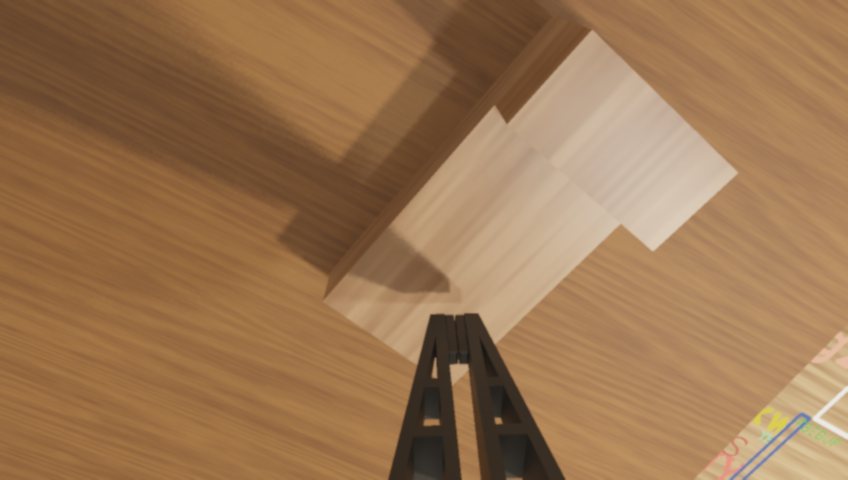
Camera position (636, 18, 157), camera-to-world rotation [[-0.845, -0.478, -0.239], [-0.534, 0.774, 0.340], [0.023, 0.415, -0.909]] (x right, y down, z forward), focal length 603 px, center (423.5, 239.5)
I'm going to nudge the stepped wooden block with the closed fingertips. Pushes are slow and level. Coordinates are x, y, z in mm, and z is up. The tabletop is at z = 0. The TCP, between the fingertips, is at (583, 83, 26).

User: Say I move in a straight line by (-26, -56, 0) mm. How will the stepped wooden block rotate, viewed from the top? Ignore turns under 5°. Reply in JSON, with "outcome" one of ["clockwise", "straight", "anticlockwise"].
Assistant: {"outcome": "anticlockwise"}

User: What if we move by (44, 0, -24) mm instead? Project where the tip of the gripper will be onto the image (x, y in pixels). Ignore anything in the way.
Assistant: (315, 202)

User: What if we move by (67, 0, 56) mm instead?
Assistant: (91, 320)

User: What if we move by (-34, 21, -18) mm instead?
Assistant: (505, 387)

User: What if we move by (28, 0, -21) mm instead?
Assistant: (363, 234)

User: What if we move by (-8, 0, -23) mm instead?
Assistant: (470, 289)
